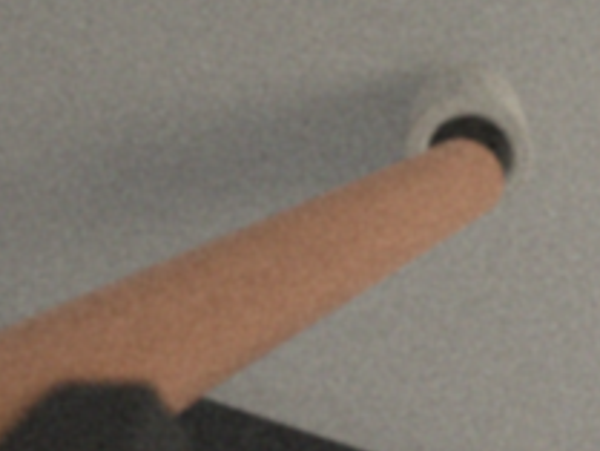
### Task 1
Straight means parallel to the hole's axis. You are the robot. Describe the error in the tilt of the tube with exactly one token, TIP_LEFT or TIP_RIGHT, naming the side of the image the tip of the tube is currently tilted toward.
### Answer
TIP_RIGHT

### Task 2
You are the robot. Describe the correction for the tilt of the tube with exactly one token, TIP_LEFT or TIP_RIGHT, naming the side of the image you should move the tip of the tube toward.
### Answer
TIP_LEFT

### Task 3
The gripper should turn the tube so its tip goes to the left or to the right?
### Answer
So the tip goes to the left.

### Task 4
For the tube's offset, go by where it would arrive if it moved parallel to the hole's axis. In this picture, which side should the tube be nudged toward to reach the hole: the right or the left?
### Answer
It should be nudged toward the right.

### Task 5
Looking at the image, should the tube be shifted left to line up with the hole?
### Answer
No

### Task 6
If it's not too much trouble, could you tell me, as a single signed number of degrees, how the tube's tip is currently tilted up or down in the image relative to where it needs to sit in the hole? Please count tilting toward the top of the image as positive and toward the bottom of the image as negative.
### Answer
-3°

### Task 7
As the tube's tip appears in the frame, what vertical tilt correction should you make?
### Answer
Tip tilted up

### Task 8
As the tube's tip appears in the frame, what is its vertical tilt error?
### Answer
Tip tilted down
